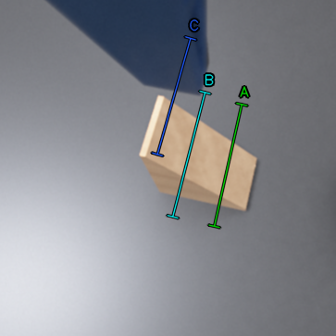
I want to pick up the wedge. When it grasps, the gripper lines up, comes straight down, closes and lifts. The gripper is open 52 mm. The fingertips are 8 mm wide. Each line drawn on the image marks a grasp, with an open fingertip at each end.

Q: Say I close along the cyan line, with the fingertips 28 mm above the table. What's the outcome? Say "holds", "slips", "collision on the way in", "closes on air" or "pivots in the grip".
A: holds
